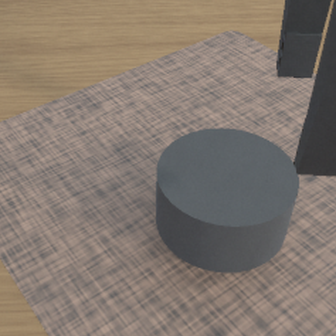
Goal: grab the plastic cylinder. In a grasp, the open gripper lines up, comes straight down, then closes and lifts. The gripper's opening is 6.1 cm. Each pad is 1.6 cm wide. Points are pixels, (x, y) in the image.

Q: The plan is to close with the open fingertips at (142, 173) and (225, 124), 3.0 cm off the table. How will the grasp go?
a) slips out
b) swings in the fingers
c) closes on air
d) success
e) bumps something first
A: a
